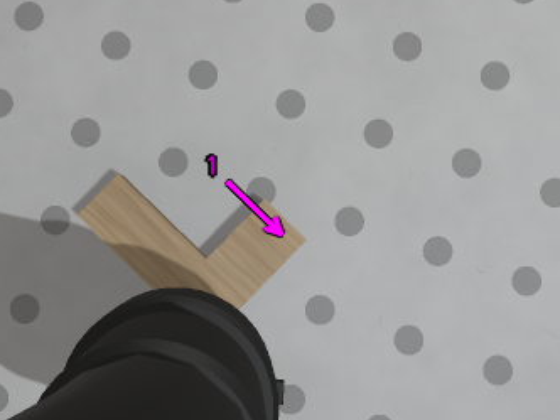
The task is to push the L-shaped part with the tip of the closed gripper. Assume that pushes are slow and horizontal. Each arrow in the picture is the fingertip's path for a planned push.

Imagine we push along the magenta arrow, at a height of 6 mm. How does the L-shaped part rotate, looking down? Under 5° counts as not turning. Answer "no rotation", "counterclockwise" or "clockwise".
clockwise
